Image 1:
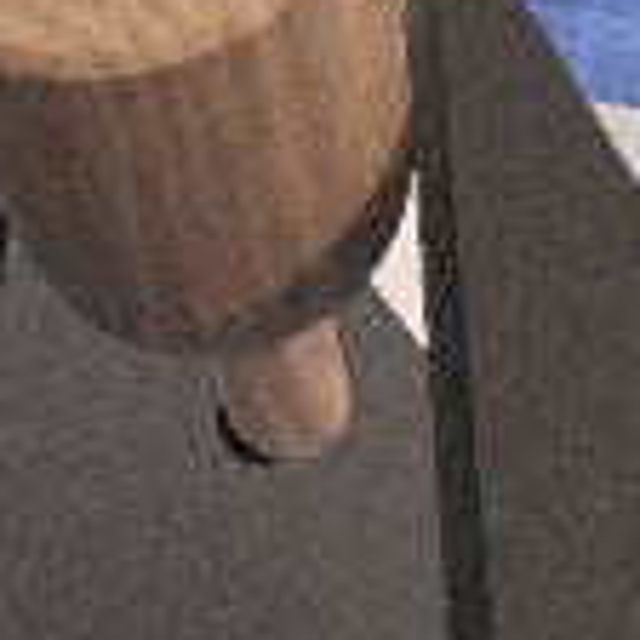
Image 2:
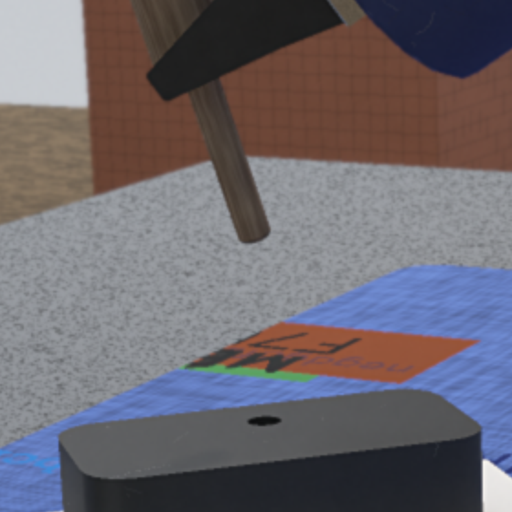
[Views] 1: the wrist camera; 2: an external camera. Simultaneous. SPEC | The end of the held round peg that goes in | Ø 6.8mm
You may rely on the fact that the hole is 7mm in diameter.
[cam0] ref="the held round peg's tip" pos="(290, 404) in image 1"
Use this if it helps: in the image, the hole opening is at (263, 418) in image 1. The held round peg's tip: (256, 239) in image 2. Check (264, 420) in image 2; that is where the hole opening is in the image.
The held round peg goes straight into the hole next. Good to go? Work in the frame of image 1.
No. Tilt the held round peg's rear end 8° right and 14° down in the image, pivoting on its tip. Then push it straight in.
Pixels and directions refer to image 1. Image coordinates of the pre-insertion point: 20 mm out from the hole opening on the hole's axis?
(275, 412)
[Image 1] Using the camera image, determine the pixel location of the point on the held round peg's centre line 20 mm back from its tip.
(251, 289)
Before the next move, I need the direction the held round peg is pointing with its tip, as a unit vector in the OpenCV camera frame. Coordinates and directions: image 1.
[-0.01, 0.46, 0.89]
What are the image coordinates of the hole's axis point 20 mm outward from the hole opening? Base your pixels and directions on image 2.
(260, 325)
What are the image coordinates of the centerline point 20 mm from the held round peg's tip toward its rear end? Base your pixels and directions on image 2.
(224, 146)
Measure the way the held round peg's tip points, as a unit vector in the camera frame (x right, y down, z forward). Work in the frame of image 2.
[0.32, 0.90, 0.29]
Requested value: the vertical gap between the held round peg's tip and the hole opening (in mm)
37.7
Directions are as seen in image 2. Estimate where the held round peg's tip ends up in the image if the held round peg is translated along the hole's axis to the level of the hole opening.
(264, 420)
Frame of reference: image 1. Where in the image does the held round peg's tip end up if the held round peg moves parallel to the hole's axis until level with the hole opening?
(263, 418)
